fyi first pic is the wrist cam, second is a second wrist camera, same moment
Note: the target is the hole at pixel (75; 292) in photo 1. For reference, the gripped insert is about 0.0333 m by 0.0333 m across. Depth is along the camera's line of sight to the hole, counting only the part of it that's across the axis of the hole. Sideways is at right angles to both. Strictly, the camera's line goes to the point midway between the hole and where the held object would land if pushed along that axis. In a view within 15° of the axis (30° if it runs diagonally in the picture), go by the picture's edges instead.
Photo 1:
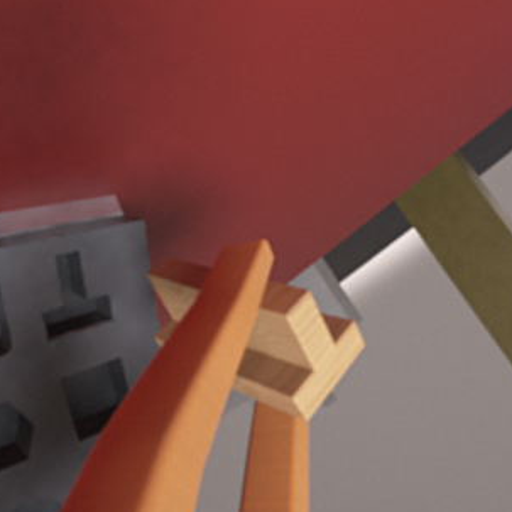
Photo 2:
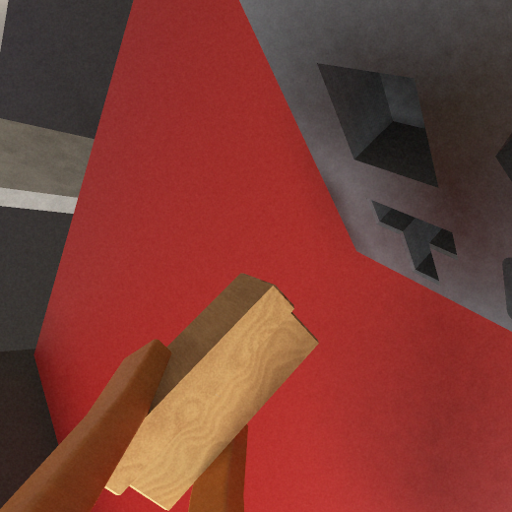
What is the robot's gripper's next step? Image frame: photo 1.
Twist the gripped insert 24 deg clockwise, as seen from its rear end. Move the gripped insert 14 mm down in the image and 21 mm closer to the camera. Then guide it straight in.
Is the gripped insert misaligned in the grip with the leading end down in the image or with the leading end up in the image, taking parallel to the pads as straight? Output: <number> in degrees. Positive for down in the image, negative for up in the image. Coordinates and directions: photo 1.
3
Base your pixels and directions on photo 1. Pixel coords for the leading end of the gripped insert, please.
(174, 298)
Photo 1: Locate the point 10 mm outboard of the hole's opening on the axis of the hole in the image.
(83, 296)
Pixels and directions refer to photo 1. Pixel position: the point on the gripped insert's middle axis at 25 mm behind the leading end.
(212, 311)
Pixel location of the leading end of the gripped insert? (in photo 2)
(286, 308)
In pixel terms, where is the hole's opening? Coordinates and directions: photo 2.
(416, 248)
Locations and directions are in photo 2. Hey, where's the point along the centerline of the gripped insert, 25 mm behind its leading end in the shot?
(238, 360)
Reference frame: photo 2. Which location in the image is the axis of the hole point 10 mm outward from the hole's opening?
(398, 268)
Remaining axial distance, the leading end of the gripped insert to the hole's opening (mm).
45 mm
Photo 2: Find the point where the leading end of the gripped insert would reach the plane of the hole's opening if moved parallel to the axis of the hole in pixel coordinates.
(366, 225)
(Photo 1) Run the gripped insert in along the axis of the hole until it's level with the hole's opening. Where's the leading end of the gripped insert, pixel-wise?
(122, 279)
